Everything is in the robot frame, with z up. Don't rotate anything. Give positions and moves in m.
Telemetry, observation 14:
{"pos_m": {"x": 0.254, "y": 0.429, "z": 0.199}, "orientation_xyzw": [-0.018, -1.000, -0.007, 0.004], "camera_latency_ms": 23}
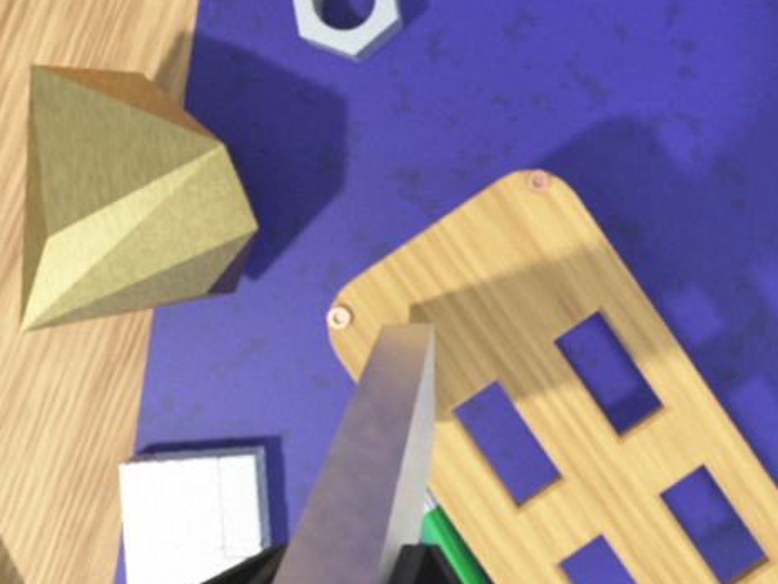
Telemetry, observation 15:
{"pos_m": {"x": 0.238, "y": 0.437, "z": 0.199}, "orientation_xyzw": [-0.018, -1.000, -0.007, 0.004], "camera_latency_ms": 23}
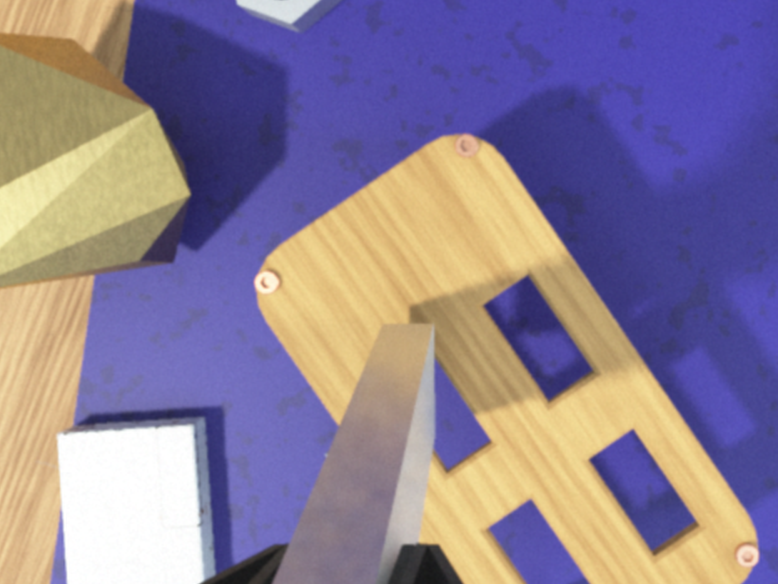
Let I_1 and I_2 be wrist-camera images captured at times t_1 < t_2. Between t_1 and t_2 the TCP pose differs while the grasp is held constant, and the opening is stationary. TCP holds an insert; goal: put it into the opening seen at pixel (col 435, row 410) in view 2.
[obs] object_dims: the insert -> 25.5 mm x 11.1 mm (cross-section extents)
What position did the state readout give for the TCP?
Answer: {"x": 0.238, "y": 0.437, "z": 0.199}
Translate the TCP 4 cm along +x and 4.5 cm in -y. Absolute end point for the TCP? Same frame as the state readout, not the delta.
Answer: {"x": 0.278, "y": 0.392, "z": 0.199}
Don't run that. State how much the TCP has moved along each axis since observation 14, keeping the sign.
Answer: {"x": -0.016, "y": 0.008, "z": 0.000}
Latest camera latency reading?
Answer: 23 ms
